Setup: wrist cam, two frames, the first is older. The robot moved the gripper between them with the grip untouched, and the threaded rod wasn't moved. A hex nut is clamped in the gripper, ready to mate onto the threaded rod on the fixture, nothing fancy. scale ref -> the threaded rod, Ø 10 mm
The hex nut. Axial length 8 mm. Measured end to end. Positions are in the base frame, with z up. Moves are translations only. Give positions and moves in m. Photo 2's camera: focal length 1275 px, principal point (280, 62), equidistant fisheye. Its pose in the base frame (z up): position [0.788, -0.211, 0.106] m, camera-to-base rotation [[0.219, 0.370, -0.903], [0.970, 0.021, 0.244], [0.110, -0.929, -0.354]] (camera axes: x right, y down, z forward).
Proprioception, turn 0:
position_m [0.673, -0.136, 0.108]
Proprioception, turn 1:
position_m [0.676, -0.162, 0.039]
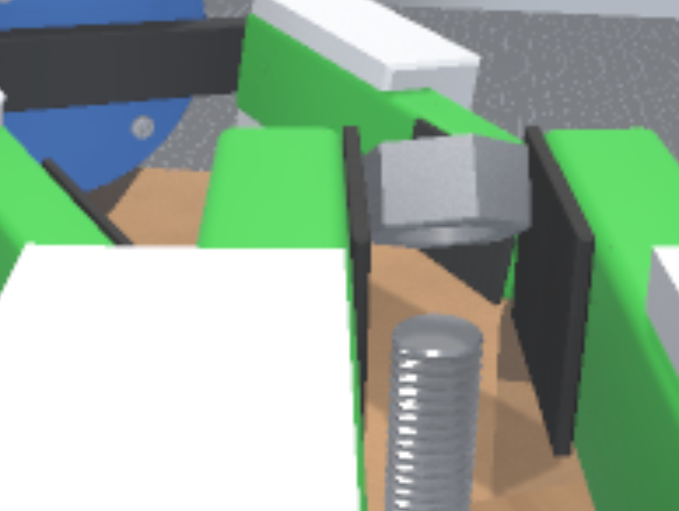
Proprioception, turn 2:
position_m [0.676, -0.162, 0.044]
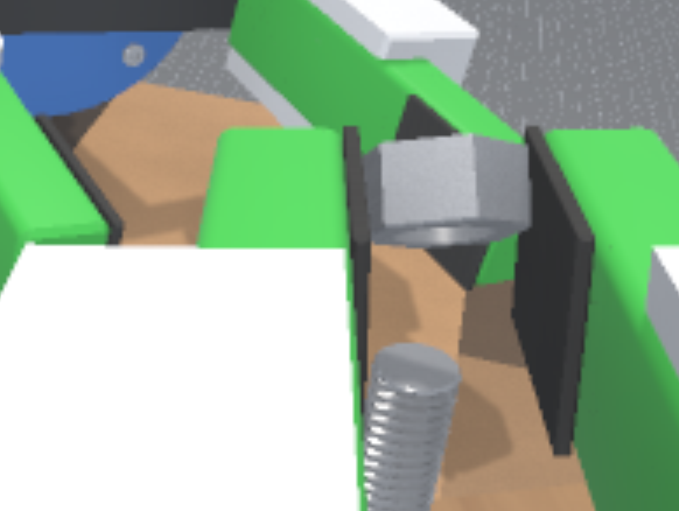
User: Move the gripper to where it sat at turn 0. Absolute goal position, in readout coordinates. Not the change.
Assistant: [0.673, -0.136, 0.108]
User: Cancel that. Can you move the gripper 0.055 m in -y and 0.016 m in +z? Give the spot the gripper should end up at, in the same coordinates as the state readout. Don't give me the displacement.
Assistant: [0.676, -0.217, 0.060]
